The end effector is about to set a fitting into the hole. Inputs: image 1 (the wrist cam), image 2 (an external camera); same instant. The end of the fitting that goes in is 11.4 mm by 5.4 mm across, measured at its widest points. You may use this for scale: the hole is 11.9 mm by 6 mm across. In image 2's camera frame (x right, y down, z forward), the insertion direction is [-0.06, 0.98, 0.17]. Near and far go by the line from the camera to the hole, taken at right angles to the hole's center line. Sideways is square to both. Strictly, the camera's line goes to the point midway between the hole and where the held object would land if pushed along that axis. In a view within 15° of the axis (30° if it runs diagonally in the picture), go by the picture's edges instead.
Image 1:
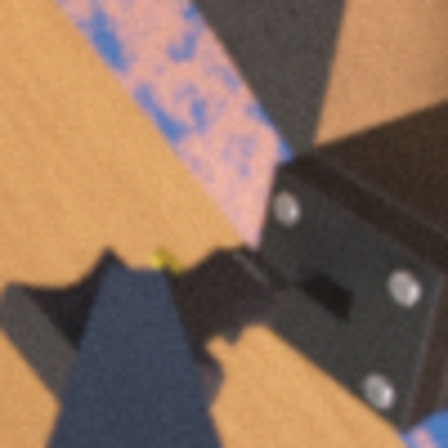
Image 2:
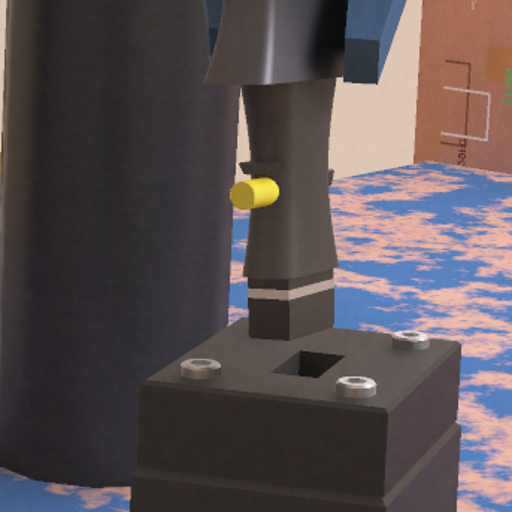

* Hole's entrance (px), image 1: (323, 290)
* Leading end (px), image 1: (264, 274)
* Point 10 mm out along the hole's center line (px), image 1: (287, 308)
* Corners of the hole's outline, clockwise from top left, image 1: (300, 256), (354, 294), (347, 325), (293, 286)
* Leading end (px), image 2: (292, 332)
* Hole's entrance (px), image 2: (308, 364)
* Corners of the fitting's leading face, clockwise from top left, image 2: (250, 338), (294, 325), (332, 327), (289, 340)
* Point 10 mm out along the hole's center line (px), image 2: (312, 284)
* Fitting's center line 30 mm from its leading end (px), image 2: (289, 79)
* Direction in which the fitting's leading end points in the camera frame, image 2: [0.00, 1.00, 0.09]
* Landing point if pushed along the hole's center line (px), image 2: (289, 380)
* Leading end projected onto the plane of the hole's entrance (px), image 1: (285, 265)
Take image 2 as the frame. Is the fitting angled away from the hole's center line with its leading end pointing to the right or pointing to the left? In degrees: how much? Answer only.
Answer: Right, 3°
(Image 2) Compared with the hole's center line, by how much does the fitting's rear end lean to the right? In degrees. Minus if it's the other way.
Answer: -3
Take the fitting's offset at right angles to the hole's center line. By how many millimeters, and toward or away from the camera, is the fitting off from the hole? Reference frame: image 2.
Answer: 8.3 mm toward the camera.
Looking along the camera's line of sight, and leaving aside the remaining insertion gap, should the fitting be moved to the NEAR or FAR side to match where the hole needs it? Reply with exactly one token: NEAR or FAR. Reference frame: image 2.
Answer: FAR
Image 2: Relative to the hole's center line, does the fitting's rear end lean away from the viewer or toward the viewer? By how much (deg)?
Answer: Away, 5°
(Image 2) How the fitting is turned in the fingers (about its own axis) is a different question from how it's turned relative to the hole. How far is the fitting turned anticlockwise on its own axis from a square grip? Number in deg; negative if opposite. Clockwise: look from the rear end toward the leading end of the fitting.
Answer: -25
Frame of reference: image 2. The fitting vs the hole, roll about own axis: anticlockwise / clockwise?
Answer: Clockwise
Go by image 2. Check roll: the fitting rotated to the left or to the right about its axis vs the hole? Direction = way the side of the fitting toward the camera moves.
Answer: Left
